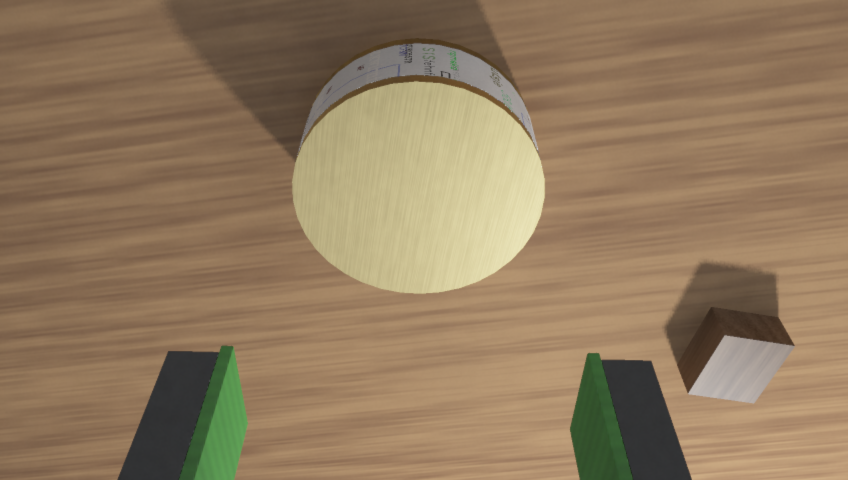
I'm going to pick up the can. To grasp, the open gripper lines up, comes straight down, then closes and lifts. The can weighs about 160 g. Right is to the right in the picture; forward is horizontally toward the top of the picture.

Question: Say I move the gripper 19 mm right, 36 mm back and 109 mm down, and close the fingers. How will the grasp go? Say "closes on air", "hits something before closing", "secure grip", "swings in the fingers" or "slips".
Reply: closes on air

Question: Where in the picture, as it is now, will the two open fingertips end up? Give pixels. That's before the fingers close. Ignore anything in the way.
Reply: [381, 208] and [564, 212]

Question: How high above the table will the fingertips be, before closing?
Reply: 41 mm

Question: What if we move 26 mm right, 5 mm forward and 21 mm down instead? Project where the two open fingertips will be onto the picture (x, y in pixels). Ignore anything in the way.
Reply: [388, 288] and [691, 294]
